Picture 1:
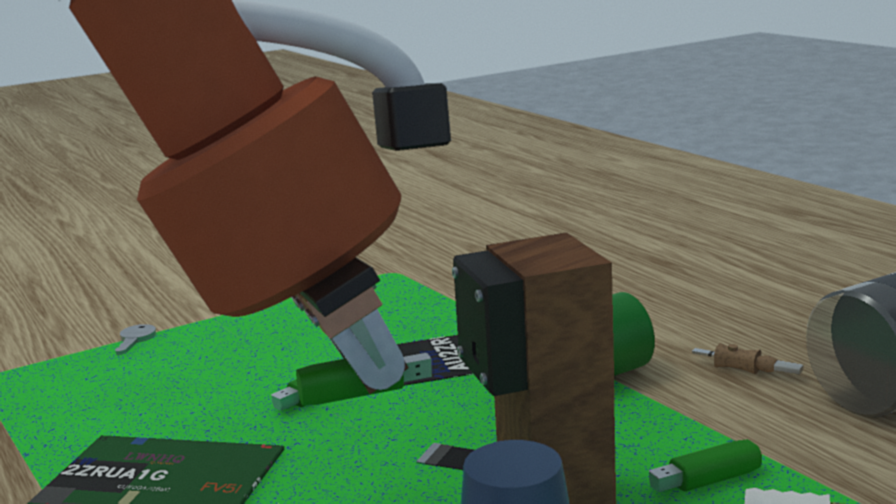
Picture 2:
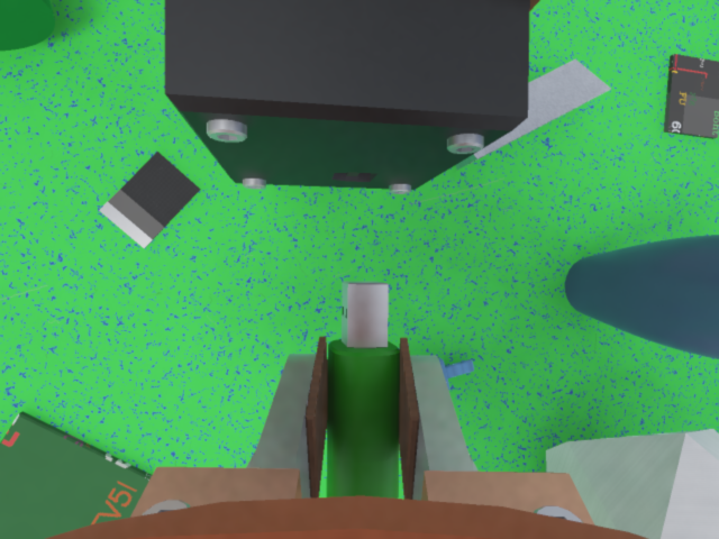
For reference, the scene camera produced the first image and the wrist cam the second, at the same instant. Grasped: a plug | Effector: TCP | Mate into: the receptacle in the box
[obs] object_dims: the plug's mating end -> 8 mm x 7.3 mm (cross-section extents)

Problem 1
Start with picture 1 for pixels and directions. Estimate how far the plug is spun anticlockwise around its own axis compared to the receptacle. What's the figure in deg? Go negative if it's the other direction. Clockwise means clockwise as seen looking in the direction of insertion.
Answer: -5

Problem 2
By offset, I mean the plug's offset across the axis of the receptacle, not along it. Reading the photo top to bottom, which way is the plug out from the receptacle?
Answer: Toward the bottom

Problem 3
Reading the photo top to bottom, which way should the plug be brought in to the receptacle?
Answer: Toward the top

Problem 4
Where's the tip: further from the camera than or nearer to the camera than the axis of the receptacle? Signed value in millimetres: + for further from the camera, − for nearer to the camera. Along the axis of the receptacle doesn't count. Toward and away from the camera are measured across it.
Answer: -1.9

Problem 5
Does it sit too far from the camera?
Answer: No.

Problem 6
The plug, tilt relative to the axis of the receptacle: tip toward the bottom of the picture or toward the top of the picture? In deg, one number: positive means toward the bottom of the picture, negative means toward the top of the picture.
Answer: 0

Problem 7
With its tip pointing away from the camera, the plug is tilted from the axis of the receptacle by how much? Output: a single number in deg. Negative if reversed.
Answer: 0
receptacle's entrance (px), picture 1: (475, 351)
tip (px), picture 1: (429, 363)
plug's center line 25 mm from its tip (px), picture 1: (367, 374)
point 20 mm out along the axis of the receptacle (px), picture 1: (427, 360)
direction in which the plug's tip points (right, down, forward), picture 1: [0.95, -0.15, 0.27]
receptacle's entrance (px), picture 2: (353, 177)
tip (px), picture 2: (363, 282)
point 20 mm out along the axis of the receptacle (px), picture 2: (352, 283)
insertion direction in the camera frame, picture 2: [0.01, -1.00, -0.02]
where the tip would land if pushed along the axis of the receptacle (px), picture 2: (364, 178)
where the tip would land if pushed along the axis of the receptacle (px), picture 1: (477, 354)
